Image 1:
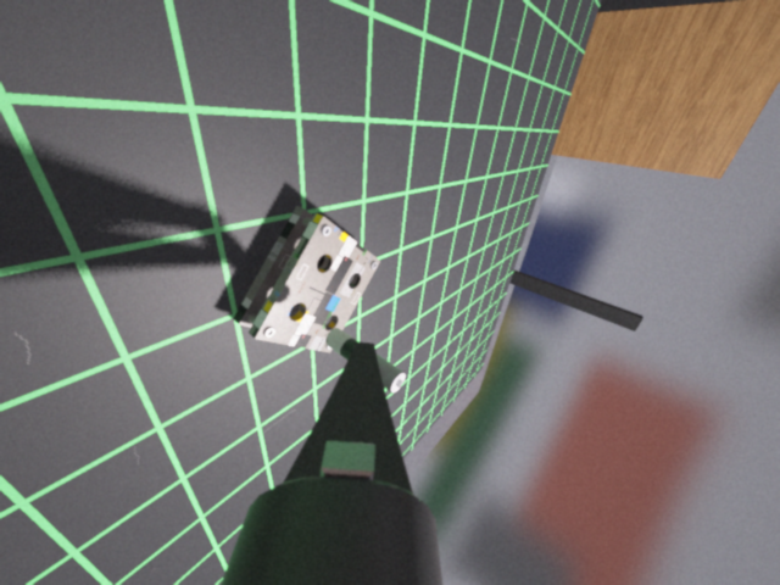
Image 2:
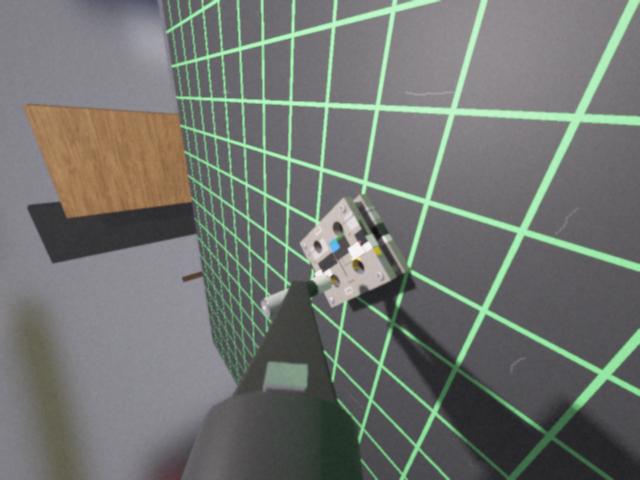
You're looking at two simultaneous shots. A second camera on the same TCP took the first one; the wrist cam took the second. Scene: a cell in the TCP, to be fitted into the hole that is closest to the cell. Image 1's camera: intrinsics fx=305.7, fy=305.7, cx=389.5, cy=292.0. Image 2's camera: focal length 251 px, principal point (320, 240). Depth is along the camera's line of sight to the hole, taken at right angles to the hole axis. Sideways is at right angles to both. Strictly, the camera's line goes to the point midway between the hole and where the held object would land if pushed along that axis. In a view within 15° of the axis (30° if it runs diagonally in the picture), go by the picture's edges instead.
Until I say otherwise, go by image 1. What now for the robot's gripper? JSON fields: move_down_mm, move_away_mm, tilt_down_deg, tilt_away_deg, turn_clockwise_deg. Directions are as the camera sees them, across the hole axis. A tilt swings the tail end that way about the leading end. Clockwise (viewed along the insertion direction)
{"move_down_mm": -0.1, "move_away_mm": 0.1, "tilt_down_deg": 0, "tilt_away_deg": 0, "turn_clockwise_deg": 0}
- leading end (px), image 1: (332, 336)
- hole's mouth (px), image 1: (298, 312)
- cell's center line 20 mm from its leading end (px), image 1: (360, 355)
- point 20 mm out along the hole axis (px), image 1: (320, 327)
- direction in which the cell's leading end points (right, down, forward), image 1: [-0.76, -0.39, 0.53]
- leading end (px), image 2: (326, 281)
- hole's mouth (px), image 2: (358, 267)
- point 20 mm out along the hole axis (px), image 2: (338, 276)
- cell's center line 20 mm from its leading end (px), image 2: (301, 292)
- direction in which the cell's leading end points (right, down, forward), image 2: [0.76, -0.23, 0.61]
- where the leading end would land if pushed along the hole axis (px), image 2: (358, 267)
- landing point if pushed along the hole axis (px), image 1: (298, 312)
